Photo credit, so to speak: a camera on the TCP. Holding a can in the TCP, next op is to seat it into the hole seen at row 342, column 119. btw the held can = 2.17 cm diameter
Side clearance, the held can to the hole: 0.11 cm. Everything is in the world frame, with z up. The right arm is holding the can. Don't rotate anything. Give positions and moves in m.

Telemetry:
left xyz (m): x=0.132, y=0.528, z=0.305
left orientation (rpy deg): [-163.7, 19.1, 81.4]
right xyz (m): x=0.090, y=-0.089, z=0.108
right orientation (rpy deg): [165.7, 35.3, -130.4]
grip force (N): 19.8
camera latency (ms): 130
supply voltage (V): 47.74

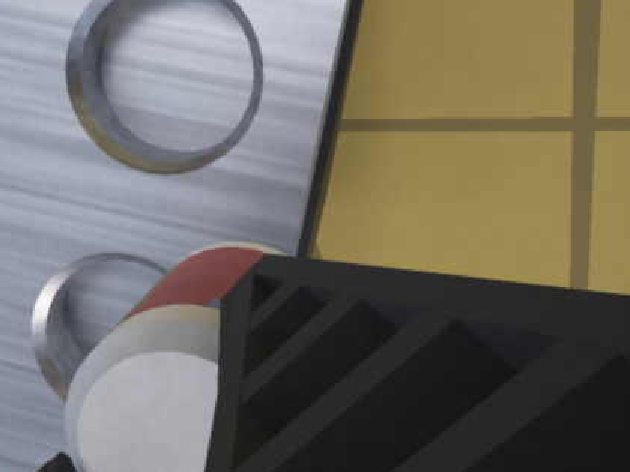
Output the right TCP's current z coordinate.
0.108 m
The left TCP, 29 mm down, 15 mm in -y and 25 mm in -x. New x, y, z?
x=0.107, y=0.513, z=0.276
